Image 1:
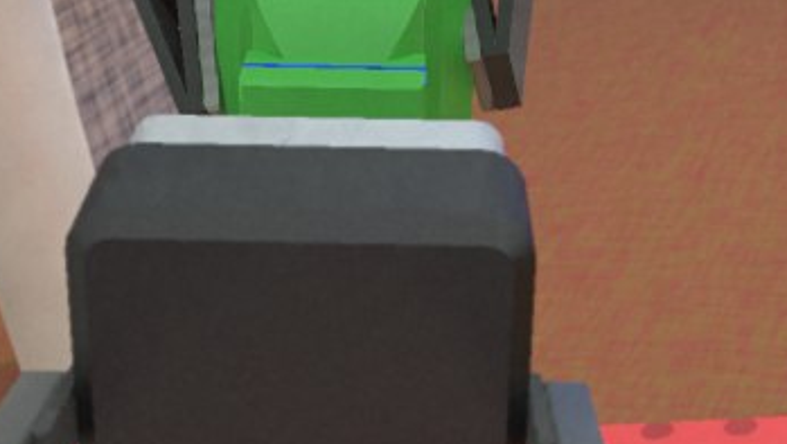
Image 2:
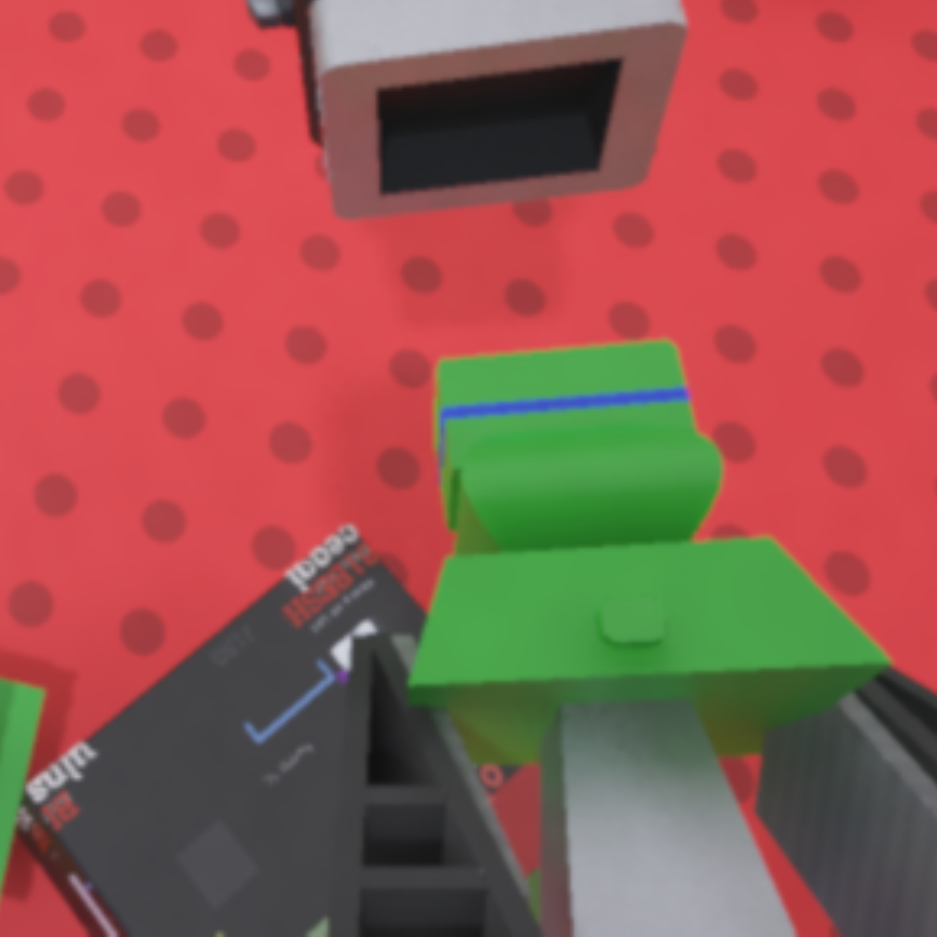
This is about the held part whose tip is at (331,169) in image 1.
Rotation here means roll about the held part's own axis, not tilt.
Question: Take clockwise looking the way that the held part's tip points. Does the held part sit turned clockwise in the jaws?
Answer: No

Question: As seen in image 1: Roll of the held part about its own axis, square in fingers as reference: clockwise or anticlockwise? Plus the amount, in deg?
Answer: Clockwise, 13 degrees

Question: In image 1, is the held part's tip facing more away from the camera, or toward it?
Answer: Toward
